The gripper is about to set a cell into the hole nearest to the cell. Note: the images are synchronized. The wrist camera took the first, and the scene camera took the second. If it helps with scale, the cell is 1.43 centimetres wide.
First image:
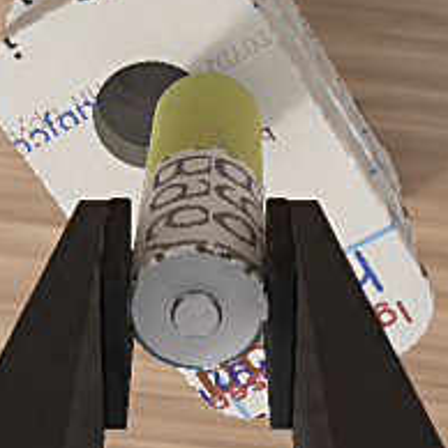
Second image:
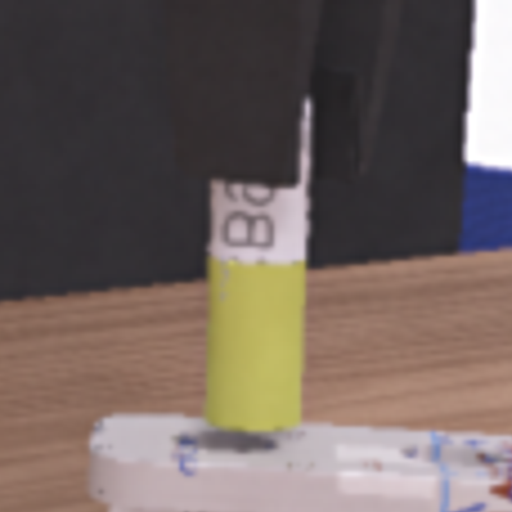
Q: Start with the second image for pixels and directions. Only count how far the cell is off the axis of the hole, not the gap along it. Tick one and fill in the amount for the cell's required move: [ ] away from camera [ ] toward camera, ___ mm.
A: Toward camera, 6 mm
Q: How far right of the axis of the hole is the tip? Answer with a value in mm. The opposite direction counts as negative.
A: 4
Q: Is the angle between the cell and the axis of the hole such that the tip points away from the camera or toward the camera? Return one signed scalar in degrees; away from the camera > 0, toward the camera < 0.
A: 1
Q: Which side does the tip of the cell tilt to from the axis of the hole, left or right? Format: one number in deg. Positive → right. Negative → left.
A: 2
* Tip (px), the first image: [207, 121]
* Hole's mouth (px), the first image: [151, 116]
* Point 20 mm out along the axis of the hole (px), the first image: [146, 181]
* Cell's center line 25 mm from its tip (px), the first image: [203, 201]
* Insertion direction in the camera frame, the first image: [0.00, -0.39, 0.92]
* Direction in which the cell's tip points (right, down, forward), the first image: [0.03, -0.37, 0.93]
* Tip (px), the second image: [252, 424]
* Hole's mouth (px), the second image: [225, 442]
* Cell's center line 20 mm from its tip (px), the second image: [256, 292]
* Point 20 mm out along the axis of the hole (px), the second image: [234, 309]
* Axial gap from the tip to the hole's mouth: 2 mm
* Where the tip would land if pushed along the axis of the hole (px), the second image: [251, 436]
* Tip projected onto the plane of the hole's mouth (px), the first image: [207, 115]
